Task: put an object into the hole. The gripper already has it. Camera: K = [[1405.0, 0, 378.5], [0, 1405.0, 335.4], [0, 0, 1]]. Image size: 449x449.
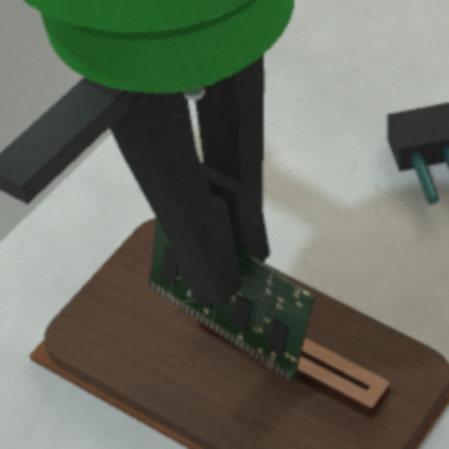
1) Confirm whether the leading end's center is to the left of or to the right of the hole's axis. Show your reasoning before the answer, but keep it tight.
Leading end at (220, 333), hole at (292, 348)
Gap along the axis ≈ 6.9 mm
Pushed straight in, it lands at (222, 345)
Its miss has a component of 69.2 px to the left
Scale that way ≈ 3.1 px/mm
Offset = 69.2 / 3.1 = 22.3 mm
Final answer: left
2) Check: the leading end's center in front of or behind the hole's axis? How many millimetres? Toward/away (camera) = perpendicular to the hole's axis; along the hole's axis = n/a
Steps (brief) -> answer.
Leading end at (220, 333), hole at (292, 348)
Gap along the axis ≈ 6.9 mm
Pushed straight in, it lands at (222, 345)
Its miss has a component of 10.7 px away from the viewer
Scale that way ≈ 2.54 px/mm
Offset = 10.7 / 2.54 = 4.2 mm
Final answer: behind, 4.2 mm
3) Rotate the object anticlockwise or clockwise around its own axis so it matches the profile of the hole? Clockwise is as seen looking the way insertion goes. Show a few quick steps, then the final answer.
Across its leading end, its midline runs from (152, 287) to (291, 380)
Matched to the hole, that would run from (150, 289) to (293, 377)
So it's rolled about 2° clockwise
Final answer: anticlockwise
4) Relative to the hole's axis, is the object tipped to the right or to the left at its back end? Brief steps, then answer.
Leading end at (220, 333)
30 mm back along its center line: (231, 272)
If it were straight, that would be at (212, 276)
The difference has a component of 18.8 px to the right
At about 3.32 px/mm, that's 18.8 / 3.32 = 5.7 mm
Its back end leans asin(5.7 / 30) = 11° that way, so its leading end points to the left
Final answer: right
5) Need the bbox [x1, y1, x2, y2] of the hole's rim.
[217, 307, 370, 390]
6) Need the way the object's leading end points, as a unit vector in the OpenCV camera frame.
[-0.19, 0.61, 0.77]
